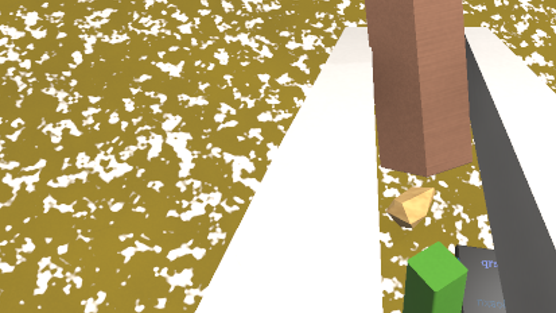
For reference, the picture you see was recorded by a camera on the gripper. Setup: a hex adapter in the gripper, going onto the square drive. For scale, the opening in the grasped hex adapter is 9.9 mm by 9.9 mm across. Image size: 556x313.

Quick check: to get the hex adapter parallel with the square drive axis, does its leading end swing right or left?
left

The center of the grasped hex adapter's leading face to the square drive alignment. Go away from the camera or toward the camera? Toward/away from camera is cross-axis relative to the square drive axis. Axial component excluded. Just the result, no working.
toward

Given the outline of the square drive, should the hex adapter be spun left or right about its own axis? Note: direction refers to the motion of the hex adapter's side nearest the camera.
right

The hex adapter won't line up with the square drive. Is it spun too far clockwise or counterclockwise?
It's spun 9° too far clockwise.

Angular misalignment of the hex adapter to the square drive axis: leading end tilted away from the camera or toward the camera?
toward

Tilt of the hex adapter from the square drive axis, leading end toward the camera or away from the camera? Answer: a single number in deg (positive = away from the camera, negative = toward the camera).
-16
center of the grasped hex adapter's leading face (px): [425, 154]
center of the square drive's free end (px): [437, 265]
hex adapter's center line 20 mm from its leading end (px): [417, 54]
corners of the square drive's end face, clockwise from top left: [405, 260], [439, 240], [469, 270], [435, 292]
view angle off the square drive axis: 40°
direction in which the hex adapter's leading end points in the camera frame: [0.09, 0.97, 0.21]
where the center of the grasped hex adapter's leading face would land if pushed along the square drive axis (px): [415, 258]
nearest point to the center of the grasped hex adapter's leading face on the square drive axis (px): [450, 161]
